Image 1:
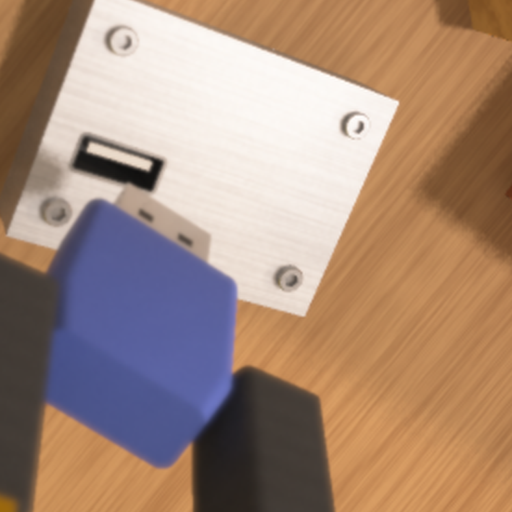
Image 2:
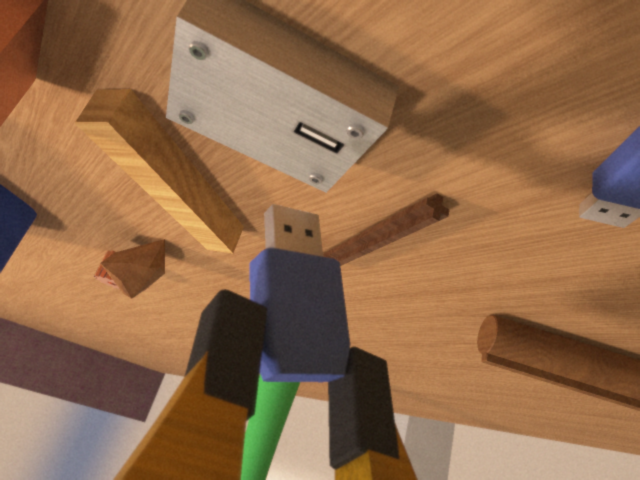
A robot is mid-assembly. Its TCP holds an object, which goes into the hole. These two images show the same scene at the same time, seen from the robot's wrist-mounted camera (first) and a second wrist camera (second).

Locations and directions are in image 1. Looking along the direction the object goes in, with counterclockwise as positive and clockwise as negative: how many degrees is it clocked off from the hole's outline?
-10°

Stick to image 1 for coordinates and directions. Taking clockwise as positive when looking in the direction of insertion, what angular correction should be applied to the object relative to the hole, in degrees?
-10°

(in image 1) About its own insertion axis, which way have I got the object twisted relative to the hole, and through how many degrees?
Clockwise, through 10 degrees.

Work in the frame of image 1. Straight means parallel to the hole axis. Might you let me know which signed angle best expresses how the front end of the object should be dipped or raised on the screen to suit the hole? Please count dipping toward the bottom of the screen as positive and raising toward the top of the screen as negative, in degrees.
+2°

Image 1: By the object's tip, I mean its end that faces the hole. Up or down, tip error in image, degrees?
Up 2°

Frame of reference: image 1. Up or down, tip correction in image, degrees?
Down 2°

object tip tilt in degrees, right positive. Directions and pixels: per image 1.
21

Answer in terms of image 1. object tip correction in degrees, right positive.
-21

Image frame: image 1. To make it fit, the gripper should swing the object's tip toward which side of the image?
Left
